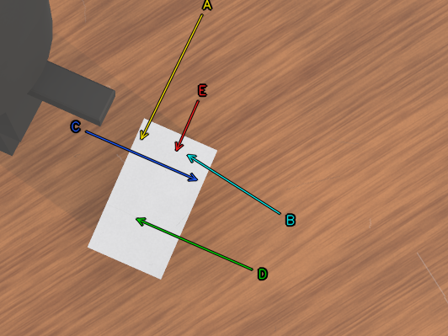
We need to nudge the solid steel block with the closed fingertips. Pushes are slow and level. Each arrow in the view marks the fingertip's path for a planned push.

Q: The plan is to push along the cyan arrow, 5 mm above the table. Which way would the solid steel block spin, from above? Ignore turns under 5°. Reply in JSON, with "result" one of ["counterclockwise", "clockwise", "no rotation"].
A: {"result": "counterclockwise"}
